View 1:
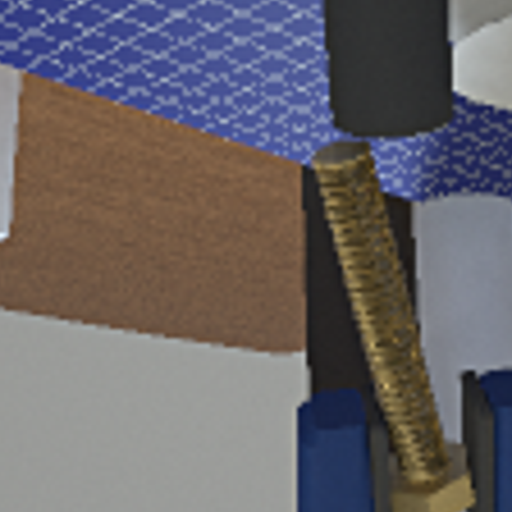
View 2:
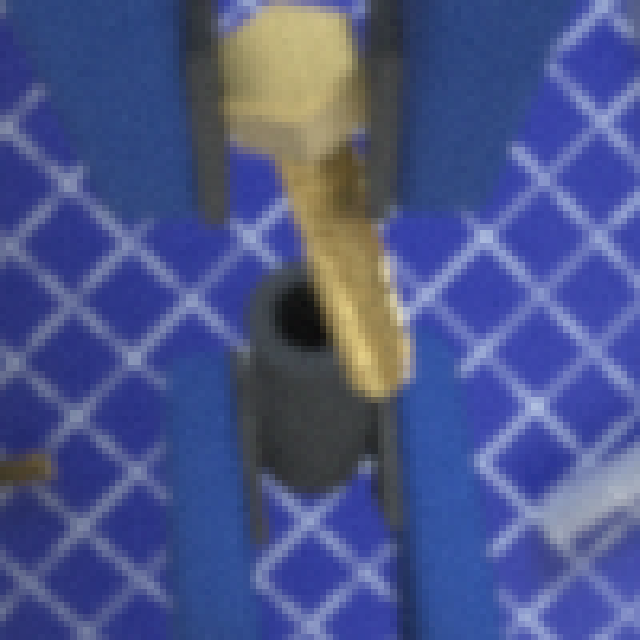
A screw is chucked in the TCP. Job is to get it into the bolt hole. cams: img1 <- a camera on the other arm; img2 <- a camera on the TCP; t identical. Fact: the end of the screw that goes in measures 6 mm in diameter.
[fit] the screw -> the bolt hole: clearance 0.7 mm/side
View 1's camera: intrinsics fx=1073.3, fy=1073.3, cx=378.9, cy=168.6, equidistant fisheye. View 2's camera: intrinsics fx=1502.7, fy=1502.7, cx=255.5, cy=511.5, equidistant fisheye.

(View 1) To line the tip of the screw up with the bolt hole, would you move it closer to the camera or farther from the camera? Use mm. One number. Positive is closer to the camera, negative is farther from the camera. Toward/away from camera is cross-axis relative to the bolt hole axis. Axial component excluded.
-6
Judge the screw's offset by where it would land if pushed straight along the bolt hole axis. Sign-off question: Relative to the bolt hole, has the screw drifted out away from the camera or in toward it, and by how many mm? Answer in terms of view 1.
In toward the camera, 6 mm
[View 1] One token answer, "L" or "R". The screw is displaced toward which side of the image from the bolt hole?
L
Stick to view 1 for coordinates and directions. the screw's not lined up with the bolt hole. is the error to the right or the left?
to the left
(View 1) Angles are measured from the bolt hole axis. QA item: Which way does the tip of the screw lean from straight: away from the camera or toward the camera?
The tip leans 4° toward the camera.
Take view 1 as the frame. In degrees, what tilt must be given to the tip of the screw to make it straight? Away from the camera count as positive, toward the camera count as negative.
+4°
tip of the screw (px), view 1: (340, 150)
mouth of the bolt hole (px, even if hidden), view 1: (393, 121)
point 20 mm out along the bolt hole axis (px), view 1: (404, 302)
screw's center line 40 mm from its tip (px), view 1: (426, 472)
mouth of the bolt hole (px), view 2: (312, 314)
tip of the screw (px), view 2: (379, 367)
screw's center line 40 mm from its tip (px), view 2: (296, 92)
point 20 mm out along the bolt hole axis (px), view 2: (311, 201)
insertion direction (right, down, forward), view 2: [0.04, 0.33, 0.94]
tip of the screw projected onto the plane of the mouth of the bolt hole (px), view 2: (379, 370)
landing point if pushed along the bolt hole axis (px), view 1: (340, 144)
